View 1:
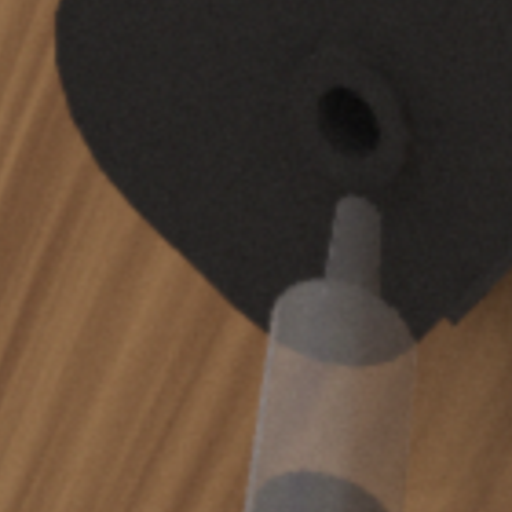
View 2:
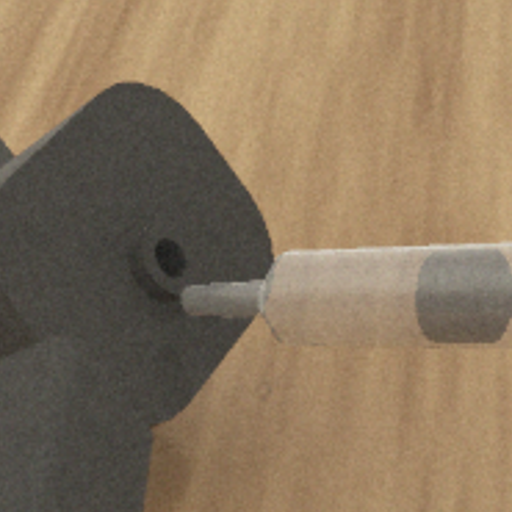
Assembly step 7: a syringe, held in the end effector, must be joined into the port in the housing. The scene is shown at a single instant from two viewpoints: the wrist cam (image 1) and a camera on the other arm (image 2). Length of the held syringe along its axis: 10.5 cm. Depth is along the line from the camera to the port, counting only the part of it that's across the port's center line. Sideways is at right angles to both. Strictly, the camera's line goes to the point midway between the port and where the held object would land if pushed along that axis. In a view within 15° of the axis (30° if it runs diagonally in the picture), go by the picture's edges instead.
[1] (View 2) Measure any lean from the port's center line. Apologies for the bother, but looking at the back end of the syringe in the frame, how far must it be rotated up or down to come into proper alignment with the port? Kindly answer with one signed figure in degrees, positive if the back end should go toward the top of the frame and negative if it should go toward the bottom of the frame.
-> +21°
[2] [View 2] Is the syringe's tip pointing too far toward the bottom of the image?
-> No
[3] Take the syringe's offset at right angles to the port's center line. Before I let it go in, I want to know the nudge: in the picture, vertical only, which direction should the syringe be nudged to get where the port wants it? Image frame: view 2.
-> Up
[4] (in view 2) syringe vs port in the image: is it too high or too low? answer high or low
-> low
